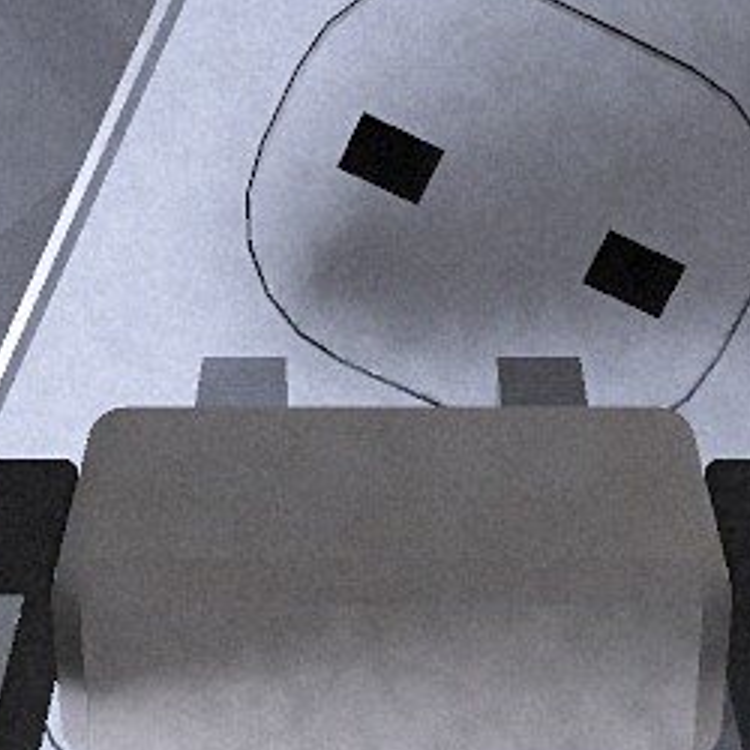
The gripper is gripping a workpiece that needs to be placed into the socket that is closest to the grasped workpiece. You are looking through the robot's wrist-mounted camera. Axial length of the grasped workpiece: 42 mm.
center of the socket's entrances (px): (513, 217)
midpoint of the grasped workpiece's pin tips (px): (391, 378)
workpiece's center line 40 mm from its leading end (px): (391, 664)
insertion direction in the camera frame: [-0.07, -0.33, 0.94]
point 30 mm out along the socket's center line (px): (568, 308)
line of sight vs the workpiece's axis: 26°
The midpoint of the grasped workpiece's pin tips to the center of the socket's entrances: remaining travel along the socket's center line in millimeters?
Hard to tell from nearly end-on: roughly 2 to 22 mm. A look from the side would help.
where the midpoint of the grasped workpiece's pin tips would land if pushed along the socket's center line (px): (378, 332)
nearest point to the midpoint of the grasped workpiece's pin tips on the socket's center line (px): (536, 255)
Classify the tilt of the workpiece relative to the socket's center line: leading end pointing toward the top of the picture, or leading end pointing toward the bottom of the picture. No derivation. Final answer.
up
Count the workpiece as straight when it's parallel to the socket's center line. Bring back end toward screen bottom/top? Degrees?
Toward screen top, 10°
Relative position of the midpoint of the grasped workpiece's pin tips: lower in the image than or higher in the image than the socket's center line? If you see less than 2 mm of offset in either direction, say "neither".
lower
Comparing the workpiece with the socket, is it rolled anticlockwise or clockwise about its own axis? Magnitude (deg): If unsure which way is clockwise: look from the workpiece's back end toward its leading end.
anticlockwise, 26°
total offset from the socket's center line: 14 mm
